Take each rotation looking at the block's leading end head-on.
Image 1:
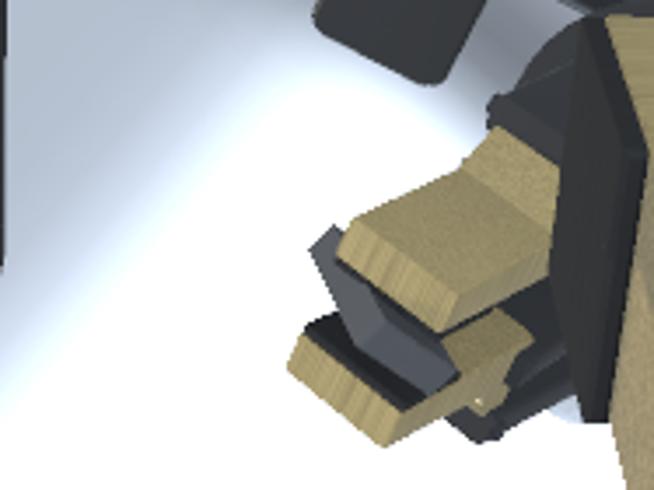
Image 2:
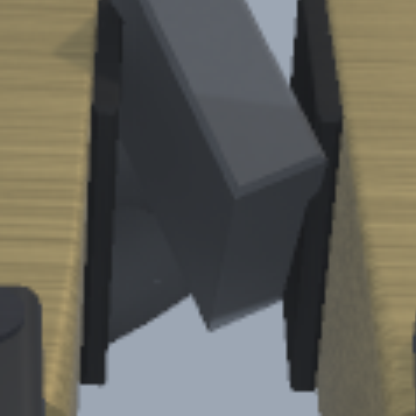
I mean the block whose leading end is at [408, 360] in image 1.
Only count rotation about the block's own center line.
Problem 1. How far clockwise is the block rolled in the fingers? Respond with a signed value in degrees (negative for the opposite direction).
25
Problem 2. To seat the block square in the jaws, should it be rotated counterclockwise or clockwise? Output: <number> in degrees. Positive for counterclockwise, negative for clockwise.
25
